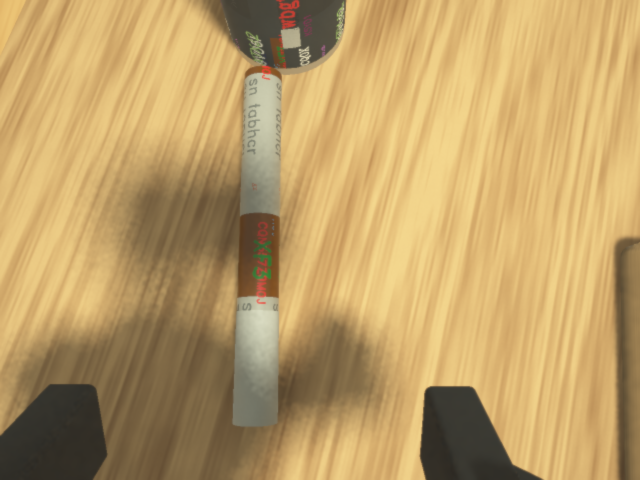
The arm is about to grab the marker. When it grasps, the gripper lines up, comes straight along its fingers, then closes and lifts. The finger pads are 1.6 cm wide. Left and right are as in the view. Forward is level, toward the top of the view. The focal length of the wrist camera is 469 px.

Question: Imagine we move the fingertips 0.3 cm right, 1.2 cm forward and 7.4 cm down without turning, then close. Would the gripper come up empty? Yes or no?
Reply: No
